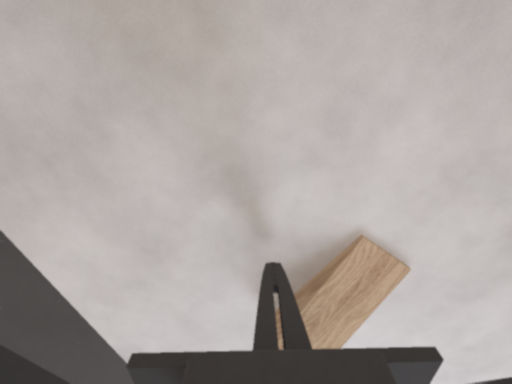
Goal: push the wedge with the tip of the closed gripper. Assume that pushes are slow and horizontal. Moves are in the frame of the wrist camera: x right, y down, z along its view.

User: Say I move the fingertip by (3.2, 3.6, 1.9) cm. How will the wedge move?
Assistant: It slides along with almost no turn.

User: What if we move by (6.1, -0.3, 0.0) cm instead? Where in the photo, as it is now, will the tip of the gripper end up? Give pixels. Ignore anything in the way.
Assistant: (363, 260)
